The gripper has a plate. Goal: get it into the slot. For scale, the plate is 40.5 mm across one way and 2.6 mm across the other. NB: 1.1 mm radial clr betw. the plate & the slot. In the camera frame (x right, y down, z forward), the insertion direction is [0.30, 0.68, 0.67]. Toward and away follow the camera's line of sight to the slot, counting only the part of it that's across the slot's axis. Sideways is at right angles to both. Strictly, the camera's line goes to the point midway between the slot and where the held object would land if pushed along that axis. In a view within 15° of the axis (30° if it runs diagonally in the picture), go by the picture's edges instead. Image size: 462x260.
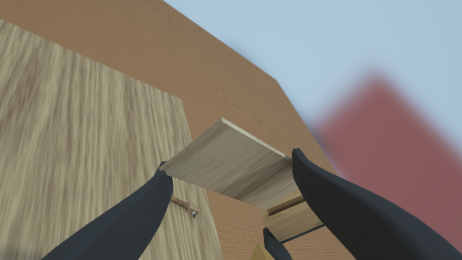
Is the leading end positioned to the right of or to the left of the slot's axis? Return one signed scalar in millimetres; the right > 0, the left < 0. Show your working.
Leading end at (290, 191), slot at (298, 200)
Gap along the axis ≈ 10.4 mm
Pushed straight in, it lands at (294, 199)
Its miss has a component of 3.2 px to the left
Scale that way ≈ 1.61 px/mm
Offset = 3.2 / 1.61 = 2.0 mm
=> -2.0

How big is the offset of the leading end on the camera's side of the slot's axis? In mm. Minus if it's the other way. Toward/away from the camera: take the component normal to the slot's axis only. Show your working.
Leading end at (290, 191), slot at (298, 200)
Gap along the axis ≈ 10.4 mm
Pushed straight in, it lands at (294, 199)
Its miss has a component of 2.8 px further from the camera
Scale that way ≈ 1.52 px/mm
Offset = 2.8 / 1.52 = 1.8 mm
=> -1.8

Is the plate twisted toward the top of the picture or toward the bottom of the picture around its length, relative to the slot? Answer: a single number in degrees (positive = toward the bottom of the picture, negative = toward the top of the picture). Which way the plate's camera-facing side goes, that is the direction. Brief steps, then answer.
Across its leading end, its midline runs from (265, 207) to (317, 174)
Matched to the slot, that would run from (265, 208) to (316, 173)
So it's rolled about 2° toward the bottom of the picture
=> 2

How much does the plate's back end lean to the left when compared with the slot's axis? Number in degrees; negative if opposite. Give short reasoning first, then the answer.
Leading end at (290, 191)
50 mm back along its center line: (232, 165)
If it were straight, that would be at (264, 145)
The difference has a component of 38.1 px to the left
At about 2.07 px/mm, that's 38.1 / 2.07 = 18.4 mm
Its back end leans asin(18.4 / 50) = 22° that way, so its leading end points to the right
=> 22

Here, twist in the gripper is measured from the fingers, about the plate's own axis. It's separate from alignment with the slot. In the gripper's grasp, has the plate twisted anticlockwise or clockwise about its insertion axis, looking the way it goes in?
Anticlockwise

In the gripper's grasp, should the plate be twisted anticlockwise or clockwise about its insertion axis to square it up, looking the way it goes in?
Clockwise
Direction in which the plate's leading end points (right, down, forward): [0.62, 0.47, 0.63]
